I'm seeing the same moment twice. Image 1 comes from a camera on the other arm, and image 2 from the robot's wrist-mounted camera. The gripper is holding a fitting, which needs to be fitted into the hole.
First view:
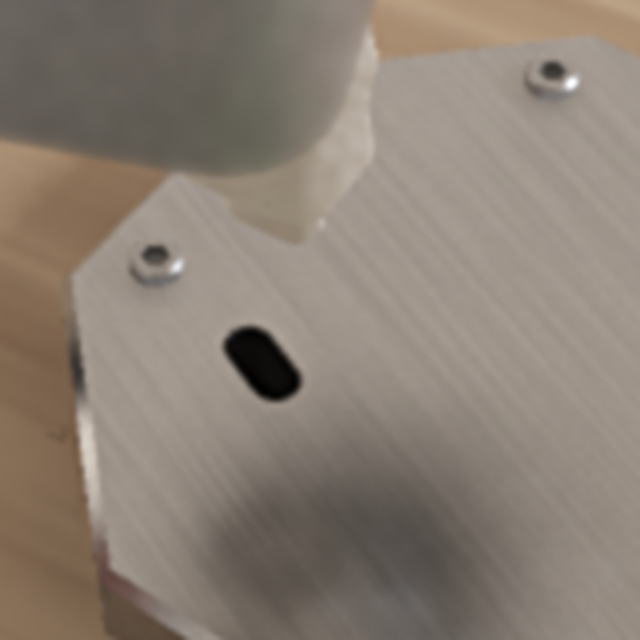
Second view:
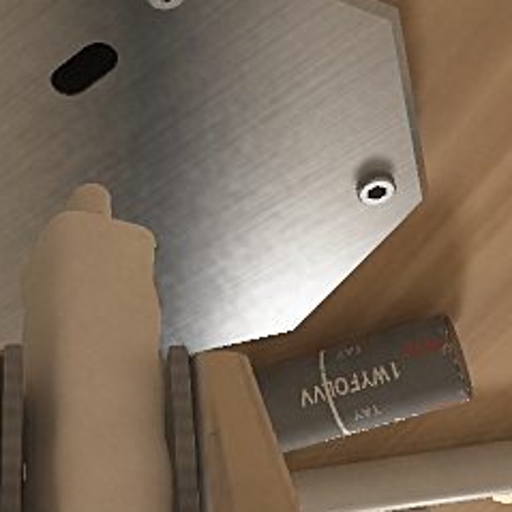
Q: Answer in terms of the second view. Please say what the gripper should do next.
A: Roll the fitting 26 deg clockwise, as seen from its tail end. Move the fitting 0.6 mm right and 1.1 mm towards the camera. Then slide it straight in.

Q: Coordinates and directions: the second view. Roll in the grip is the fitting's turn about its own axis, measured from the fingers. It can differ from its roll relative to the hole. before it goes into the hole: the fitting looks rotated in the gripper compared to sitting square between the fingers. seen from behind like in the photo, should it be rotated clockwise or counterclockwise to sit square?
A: counterclockwise
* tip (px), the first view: (273, 215)
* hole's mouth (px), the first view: (262, 363)
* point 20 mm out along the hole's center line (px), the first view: (260, 207)
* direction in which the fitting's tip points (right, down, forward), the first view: [0.04, 0.66, 0.75]
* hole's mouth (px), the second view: (84, 69)
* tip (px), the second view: (83, 209)
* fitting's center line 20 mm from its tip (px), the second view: (90, 364)
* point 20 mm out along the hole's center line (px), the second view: (89, 202)
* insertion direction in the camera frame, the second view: [-0.01, -0.85, 0.52]
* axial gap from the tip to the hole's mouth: 19.9 mm
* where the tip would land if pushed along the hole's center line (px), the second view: (79, 78)
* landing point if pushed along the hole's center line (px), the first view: (274, 370)

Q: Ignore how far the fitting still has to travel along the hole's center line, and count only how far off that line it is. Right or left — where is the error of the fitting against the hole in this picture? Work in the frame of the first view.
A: Right

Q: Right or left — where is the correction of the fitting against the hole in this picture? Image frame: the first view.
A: Left
